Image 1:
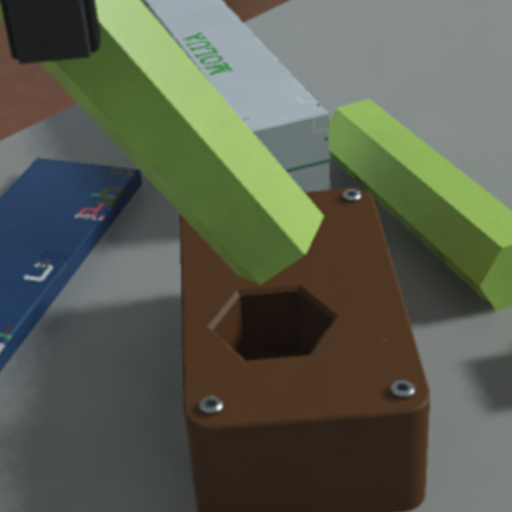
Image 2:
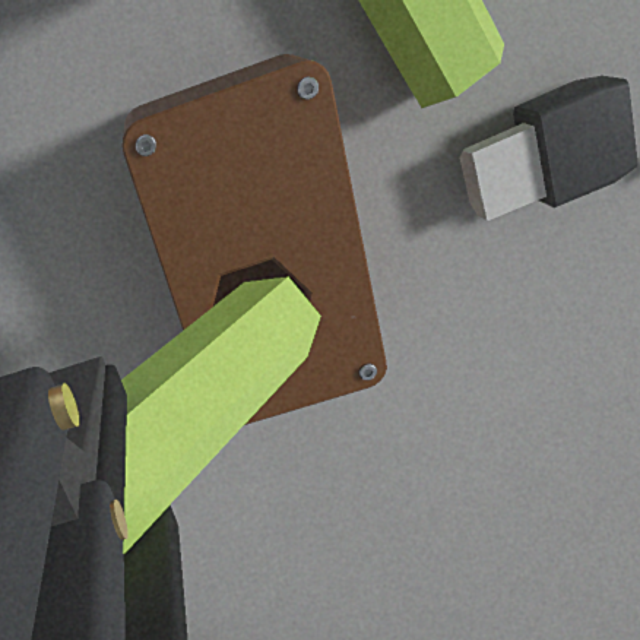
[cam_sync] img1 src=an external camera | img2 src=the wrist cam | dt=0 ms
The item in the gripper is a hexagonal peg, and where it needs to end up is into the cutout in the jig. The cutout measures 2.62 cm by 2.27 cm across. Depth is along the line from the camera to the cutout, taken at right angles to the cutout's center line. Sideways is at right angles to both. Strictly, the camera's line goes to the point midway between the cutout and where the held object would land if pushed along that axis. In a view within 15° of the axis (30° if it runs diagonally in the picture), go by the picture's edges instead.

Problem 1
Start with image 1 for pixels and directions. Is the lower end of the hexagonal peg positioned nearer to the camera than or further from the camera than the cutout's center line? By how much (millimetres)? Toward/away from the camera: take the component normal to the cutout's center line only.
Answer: further, 3.4 mm

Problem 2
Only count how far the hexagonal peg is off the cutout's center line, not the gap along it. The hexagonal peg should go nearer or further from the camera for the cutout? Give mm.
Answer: Nearer, 3.4 mm.

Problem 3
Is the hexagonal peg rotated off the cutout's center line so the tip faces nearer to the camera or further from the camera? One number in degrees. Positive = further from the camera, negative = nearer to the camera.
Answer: -4

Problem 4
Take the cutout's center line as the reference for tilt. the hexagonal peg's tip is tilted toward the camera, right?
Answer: yes

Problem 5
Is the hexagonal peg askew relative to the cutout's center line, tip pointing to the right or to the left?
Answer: right

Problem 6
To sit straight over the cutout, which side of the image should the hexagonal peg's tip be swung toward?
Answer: Left
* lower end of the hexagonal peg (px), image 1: [279, 246]
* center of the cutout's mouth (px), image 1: [272, 321]
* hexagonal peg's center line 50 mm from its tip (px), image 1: [121, 68]
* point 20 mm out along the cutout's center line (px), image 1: [267, 244]
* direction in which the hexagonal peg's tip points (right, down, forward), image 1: [0.63, 0.66, 0.40]
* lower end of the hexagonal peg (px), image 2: [275, 319]
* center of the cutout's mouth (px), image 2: [258, 310]
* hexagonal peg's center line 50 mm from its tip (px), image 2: [160, 426]
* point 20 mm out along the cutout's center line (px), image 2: [270, 340]
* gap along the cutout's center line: 17.2 mm
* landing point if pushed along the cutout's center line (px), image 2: [264, 295]
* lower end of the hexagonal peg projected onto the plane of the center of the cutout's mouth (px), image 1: [283, 311]

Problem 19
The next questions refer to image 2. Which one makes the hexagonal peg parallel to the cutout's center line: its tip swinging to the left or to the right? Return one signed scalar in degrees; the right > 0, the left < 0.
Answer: -33
